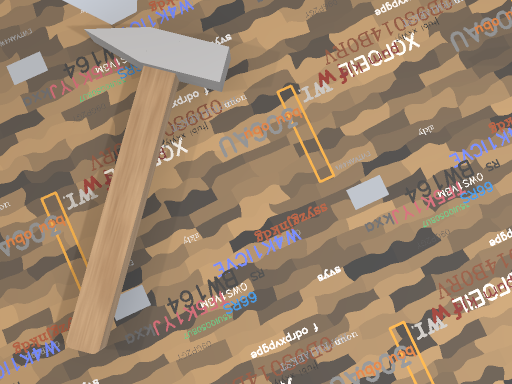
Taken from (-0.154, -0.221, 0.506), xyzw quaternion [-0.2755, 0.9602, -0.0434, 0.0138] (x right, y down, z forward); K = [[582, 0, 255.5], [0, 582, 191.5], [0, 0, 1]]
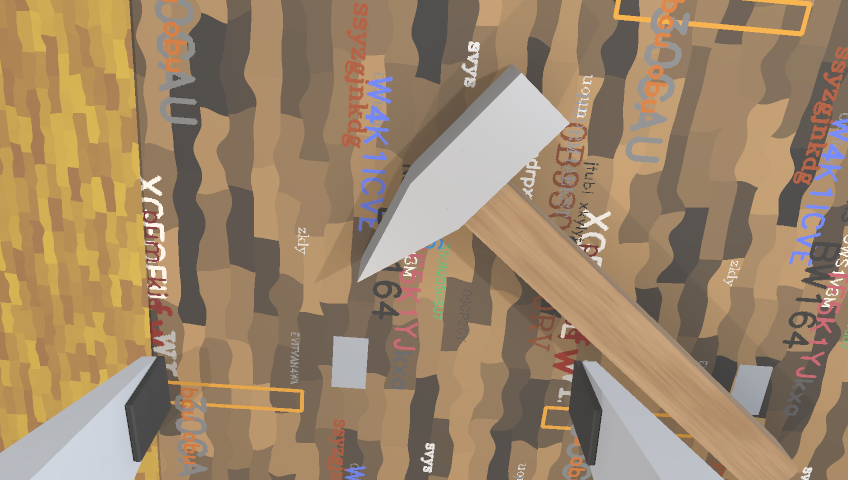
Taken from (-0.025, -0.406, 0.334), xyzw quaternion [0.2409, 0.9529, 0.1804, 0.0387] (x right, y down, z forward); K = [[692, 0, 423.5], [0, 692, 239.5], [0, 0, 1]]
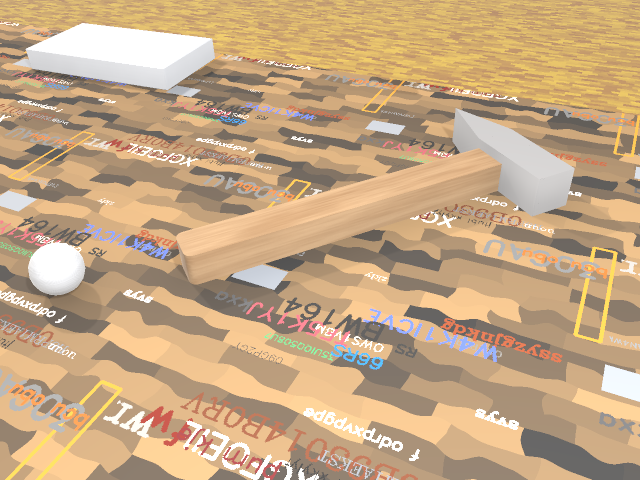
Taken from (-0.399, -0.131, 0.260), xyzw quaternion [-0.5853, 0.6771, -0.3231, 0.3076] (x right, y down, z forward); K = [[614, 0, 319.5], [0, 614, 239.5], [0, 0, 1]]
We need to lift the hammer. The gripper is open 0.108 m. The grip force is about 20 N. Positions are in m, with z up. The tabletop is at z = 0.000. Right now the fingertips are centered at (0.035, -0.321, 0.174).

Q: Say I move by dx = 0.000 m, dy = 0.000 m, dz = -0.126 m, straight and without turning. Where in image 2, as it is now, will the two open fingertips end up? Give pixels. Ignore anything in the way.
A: (264, 221) and (510, 225)

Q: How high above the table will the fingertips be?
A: 0.048 m

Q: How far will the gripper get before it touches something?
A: All the way

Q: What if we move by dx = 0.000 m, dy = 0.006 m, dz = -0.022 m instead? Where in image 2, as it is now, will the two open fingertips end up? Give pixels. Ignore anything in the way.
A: (204, 354) and (563, 358)

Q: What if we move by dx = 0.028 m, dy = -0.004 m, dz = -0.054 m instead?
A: (147, 320) and (460, 323)
